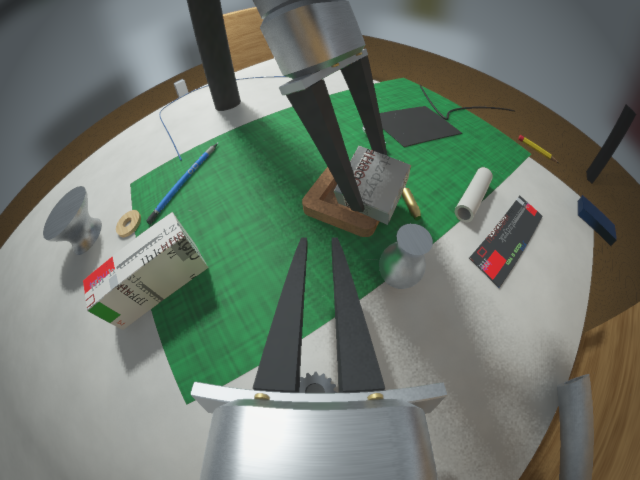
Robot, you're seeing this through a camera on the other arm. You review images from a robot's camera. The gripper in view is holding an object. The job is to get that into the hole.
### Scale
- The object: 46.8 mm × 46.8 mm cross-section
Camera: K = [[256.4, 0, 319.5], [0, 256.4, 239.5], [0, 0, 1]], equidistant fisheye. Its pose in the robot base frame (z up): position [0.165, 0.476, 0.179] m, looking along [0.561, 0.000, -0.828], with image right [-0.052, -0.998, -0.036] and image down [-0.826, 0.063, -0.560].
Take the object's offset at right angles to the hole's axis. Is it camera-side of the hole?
Yes.
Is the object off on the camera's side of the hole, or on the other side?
the camera's side
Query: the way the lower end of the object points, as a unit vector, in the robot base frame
[0.32, -0.19, -0.93]
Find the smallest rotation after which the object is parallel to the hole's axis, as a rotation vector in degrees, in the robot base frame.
[11, 19, 0]
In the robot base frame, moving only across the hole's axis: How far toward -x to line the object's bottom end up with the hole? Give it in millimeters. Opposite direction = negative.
-10.6
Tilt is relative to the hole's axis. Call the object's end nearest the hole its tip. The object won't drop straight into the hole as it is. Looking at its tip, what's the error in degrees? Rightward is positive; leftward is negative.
+6°
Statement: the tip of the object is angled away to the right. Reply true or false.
true
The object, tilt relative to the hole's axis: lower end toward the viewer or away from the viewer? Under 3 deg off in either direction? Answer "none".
away
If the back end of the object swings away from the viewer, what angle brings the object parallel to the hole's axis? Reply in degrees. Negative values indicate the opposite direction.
+21
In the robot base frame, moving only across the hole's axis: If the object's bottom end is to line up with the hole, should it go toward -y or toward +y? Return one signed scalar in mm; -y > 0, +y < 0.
-15.4
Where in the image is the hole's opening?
x=354, y=190
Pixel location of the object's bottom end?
x=373, y=191
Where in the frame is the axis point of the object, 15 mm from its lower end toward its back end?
x=373, y=183
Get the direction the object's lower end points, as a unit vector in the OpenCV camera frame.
[0.21, 0.25, 0.95]
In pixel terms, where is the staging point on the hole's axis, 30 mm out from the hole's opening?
x=356, y=165
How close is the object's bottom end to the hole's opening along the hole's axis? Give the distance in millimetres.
8.8 mm
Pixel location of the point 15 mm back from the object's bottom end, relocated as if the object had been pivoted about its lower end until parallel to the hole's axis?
x=375, y=178
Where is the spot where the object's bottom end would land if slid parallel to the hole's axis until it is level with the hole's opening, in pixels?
x=372, y=198
